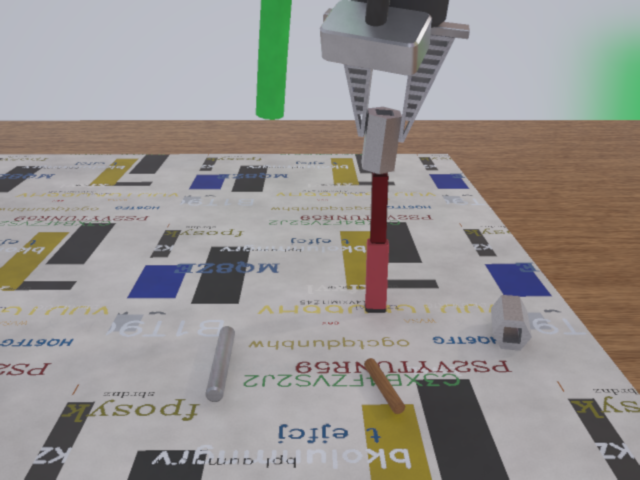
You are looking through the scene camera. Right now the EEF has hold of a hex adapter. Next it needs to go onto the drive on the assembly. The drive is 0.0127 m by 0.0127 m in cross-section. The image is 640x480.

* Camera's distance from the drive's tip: 53.7 cm
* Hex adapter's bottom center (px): (377,166)
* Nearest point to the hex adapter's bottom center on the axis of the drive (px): (380,166)
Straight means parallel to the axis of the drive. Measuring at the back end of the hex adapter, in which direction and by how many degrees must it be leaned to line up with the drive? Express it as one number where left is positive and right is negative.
+5°
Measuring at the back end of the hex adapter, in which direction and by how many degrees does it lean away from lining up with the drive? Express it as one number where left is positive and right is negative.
-5°
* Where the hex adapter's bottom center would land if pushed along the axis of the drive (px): (377,172)
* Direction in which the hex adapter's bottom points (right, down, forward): [-0.08, 0.87, 0.49]
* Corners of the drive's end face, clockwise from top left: (373,170), (386,170), (387,174), (373,174)
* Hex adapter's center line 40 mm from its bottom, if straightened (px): (379,114)
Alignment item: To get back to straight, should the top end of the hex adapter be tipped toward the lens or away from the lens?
The top end should be tipped 8° away from the lens.
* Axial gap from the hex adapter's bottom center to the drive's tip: 4.9 mm
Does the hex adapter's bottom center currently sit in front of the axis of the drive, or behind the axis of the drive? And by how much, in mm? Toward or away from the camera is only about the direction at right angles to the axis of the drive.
Can't tell exactly from this view: probably between 7.0 mm in front and 6.0 mm behind. A closer look or another angle would help.
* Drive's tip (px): (380,172)
